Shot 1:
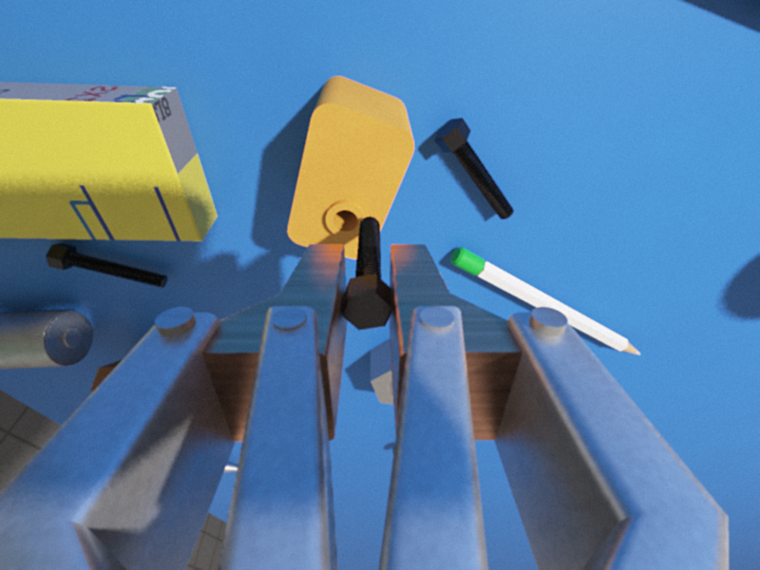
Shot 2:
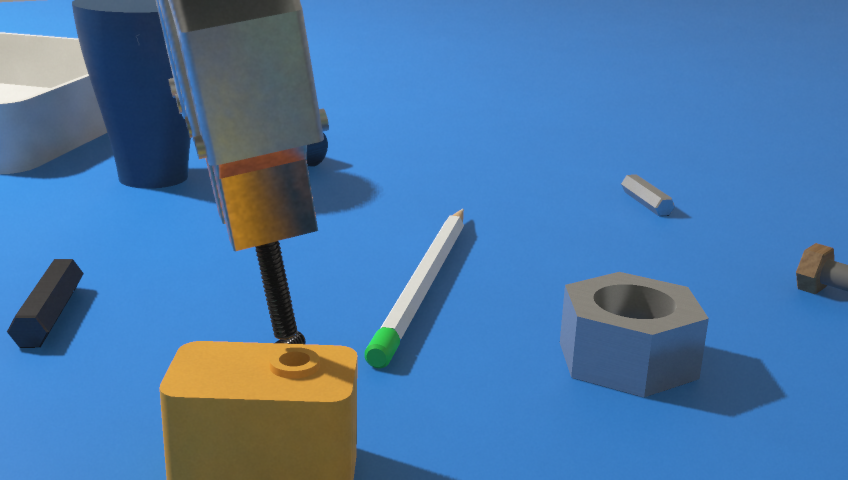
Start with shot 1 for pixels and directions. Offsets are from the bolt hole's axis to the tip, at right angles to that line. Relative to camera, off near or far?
Near
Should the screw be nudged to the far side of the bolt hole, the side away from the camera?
Yes
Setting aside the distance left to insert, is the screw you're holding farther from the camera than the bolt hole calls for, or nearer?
Nearer
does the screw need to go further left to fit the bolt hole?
yes
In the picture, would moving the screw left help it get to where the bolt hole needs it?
Yes
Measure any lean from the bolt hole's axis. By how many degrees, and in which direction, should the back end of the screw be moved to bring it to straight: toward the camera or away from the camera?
9°, away from the camera
